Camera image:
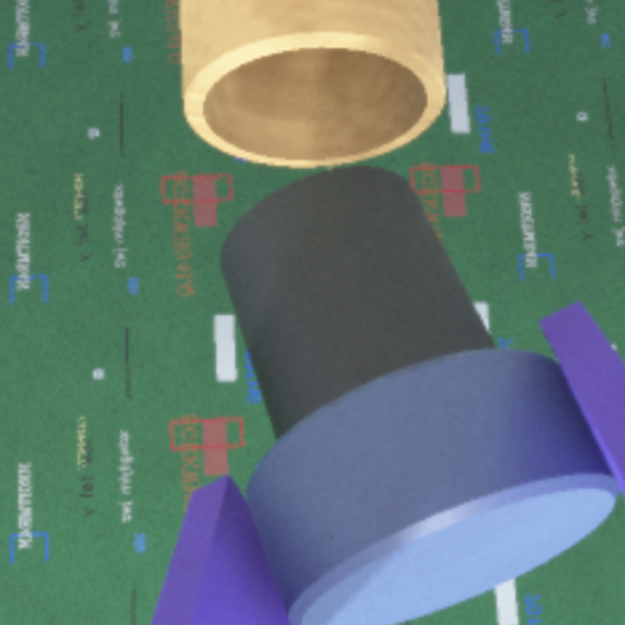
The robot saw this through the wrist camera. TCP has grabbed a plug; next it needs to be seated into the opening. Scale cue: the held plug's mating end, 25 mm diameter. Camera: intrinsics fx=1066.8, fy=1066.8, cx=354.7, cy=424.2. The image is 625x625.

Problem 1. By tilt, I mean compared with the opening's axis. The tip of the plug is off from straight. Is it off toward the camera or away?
away

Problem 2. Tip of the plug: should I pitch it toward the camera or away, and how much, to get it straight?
Toward, 11°

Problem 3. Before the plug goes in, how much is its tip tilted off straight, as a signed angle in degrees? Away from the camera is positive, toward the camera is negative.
+11°

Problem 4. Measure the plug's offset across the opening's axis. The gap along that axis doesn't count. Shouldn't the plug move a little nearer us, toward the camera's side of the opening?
Yes

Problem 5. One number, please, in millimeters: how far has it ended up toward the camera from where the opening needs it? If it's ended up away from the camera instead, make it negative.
-1 mm

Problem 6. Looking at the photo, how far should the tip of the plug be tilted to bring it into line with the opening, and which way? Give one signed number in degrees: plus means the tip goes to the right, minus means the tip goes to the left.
16°
